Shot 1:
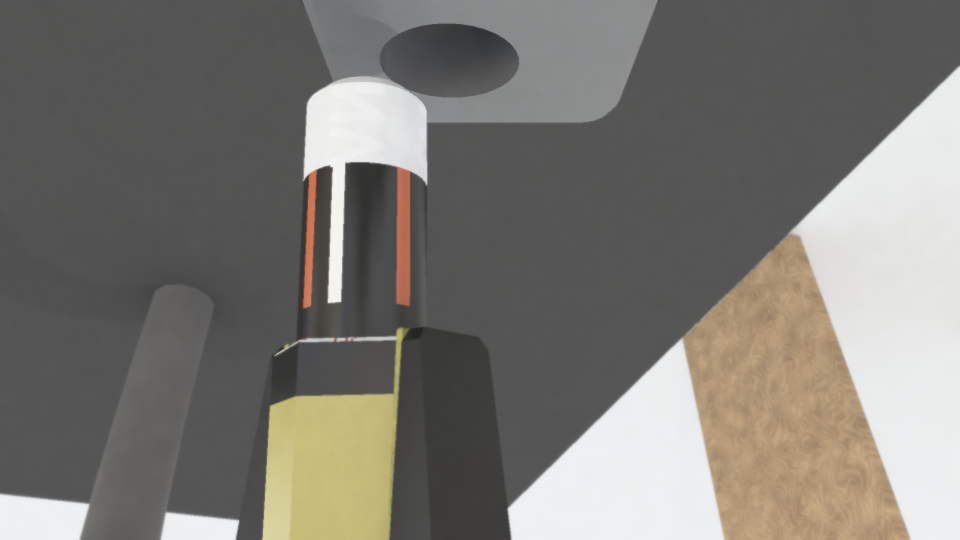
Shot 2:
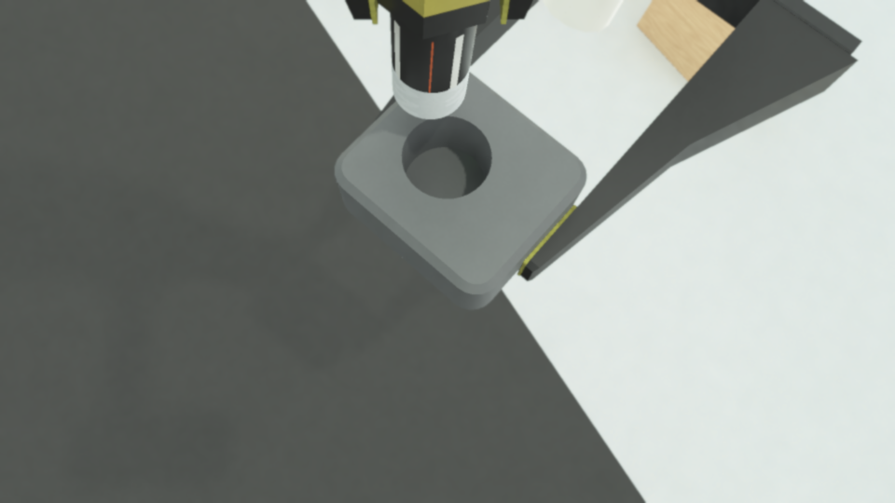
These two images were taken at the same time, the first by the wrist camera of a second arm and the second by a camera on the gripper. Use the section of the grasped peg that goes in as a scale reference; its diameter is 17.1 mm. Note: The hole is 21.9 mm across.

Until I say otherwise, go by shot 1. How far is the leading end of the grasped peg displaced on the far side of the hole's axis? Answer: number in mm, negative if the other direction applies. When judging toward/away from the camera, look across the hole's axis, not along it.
-5.1
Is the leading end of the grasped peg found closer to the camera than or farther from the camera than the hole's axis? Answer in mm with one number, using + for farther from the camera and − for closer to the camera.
-5.1
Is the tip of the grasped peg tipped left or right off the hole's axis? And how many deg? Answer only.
left, 1°
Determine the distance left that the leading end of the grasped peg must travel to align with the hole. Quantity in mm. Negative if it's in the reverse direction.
-12.1
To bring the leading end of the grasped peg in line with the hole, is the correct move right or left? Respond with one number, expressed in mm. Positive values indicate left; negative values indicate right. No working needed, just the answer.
-12.1
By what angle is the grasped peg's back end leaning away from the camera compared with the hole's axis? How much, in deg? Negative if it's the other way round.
-1
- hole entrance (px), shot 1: (449, 63)
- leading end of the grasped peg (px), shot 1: (367, 100)
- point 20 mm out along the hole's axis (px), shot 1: (448, 183)
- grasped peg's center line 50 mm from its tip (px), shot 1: (360, 455)
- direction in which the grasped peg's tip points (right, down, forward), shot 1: [-0.02, -0.96, 0.27]
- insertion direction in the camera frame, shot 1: [0.00, -0.97, 0.26]
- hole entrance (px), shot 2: (446, 156)
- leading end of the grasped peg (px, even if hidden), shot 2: (429, 90)
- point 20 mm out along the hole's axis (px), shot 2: (449, 117)
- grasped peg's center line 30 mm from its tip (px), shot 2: (434, 9)
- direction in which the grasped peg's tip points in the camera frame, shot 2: [-0.06, 0.29, 0.96]
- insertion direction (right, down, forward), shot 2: [-0.03, 0.29, 0.96]
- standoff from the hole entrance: 9.6 mm
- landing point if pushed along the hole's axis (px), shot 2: (428, 110)
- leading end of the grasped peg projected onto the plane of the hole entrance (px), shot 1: (370, 41)
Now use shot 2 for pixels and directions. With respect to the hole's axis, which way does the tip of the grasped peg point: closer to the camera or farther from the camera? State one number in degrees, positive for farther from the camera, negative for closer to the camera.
0
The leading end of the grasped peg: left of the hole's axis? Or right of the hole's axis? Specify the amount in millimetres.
left, 4.8 mm
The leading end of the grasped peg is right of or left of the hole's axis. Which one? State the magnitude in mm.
left, 4.8 mm
